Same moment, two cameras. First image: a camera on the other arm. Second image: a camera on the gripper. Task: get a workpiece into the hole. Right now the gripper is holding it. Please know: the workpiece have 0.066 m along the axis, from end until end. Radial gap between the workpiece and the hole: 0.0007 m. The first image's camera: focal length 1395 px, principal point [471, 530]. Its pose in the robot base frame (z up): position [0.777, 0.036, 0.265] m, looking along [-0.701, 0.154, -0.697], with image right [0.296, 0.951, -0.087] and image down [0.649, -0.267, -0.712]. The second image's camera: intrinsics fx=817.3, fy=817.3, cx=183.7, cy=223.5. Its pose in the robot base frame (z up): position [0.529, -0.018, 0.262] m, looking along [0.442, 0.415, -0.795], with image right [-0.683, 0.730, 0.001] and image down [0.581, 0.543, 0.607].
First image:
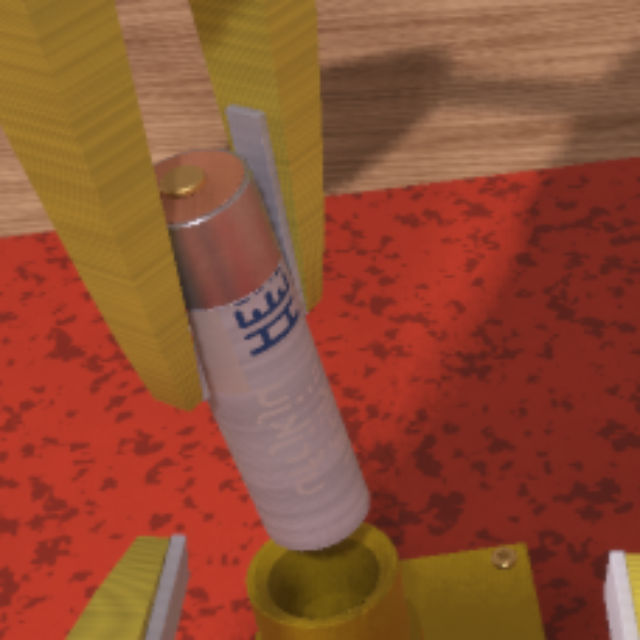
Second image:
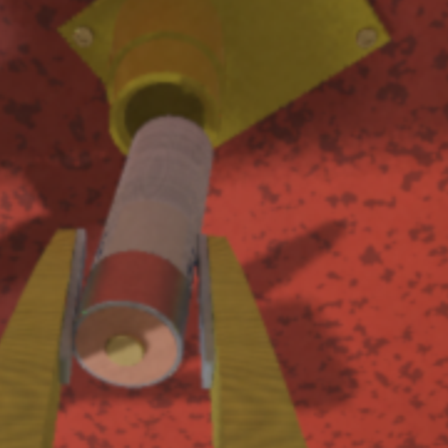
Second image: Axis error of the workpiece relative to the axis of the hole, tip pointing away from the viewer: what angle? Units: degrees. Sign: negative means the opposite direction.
4

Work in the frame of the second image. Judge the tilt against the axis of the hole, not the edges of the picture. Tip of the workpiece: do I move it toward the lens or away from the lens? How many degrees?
Toward the lens, 4°

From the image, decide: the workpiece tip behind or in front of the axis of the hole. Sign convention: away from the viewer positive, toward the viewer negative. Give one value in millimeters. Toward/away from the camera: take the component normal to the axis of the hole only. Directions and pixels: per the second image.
0.2

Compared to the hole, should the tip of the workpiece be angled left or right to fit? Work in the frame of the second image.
Left.
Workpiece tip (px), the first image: [317, 510]
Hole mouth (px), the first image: [321, 569]
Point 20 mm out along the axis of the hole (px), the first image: [301, 484]
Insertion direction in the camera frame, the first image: [0.09, 0.71, 0.70]
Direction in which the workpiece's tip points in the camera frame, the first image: [0.19, 0.66, 0.73]
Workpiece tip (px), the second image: [172, 152]
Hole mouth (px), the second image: [165, 123]
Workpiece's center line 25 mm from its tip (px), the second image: [158, 212]
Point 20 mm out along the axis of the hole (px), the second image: [163, 169]
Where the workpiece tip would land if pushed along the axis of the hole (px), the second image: [173, 124]
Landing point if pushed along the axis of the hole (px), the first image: [329, 562]

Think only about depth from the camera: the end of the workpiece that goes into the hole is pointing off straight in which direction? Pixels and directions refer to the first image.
Away from the camera

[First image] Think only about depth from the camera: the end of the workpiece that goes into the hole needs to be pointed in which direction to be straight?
Toward the camera
